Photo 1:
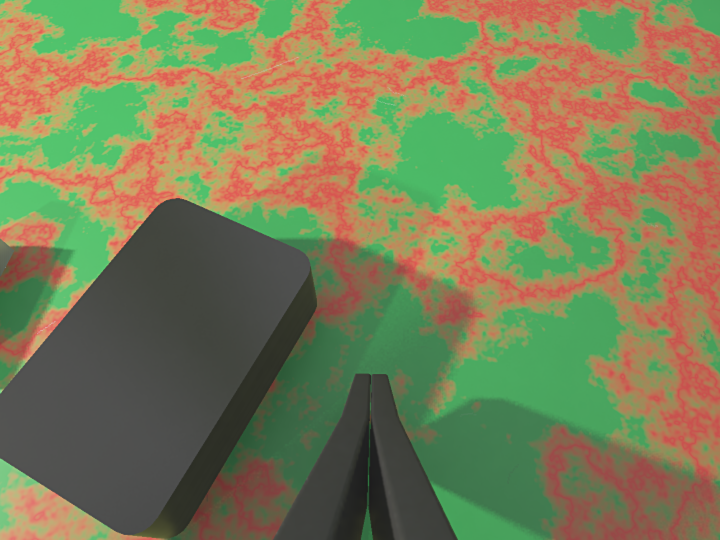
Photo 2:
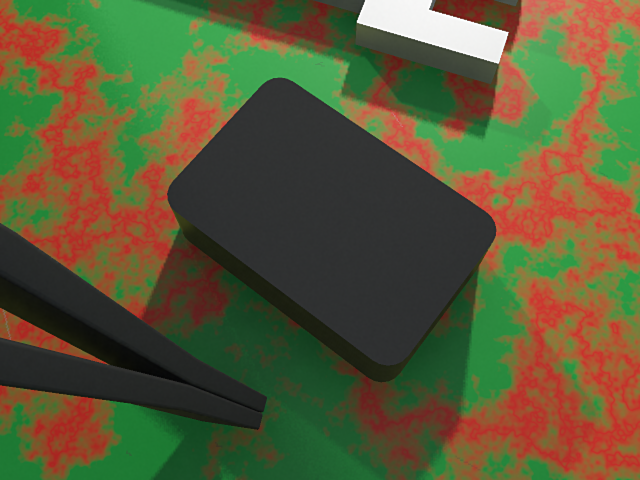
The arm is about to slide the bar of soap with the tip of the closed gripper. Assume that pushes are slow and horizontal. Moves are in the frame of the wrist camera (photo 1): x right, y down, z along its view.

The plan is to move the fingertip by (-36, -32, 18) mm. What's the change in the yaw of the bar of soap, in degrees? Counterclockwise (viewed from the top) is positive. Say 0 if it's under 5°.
22

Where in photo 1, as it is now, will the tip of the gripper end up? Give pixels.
(255, 297)

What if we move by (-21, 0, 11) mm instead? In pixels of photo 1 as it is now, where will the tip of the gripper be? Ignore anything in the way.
(299, 403)

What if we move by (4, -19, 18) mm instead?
(381, 337)

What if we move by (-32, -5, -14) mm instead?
(244, 409)
